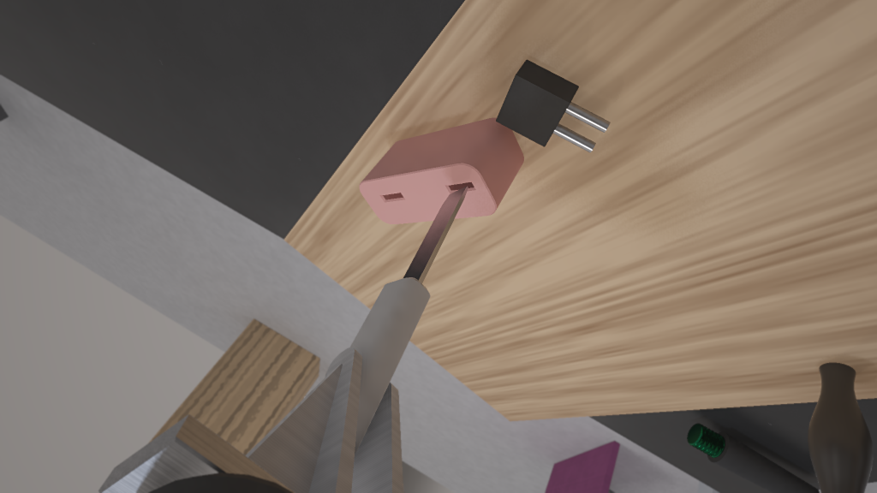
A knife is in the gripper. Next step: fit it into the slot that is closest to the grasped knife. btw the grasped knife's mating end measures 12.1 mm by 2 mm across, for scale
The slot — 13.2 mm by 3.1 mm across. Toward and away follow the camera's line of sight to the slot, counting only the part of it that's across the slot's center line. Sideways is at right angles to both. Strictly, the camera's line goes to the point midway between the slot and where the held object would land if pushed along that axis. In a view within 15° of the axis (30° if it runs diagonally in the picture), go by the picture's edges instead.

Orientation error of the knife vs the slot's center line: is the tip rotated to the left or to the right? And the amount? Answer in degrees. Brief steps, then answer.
Tip at (458, 190)
50 mm back along its center line: (415, 275)
If it were straight, that would be at (404, 271)
The difference has a component of 10.4 px to the right
At about 2.59 px/mm, that's 10.4 / 2.59 = 4.0 mm
Its tail end leans asin(4.0 / 50) = 5° that way, so its tip points to the left
=> 5° left
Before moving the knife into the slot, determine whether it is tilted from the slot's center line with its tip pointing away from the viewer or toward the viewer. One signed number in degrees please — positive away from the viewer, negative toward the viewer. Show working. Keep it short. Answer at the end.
If it were straight, the knife would be seen about 49° from end-on
It's seen about 46° from end-on
Its tail end leans 49 - 46 = 3° toward the viewer, so its tip points away from the viewer
=> 3
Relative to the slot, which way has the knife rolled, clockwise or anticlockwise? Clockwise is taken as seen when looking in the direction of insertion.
Anticlockwise
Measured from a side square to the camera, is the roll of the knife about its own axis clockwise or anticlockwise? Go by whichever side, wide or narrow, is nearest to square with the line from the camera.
Clockwise
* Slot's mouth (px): (460, 187)
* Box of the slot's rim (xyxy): [447, 183, 473, 191]
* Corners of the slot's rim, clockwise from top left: (447, 186), (470, 183), (473, 188), (450, 191)
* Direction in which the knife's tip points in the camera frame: [0.36, -0.71, 0.60]
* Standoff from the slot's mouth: 2.2 mm
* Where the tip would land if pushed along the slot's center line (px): (460, 187)
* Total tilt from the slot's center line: 5°
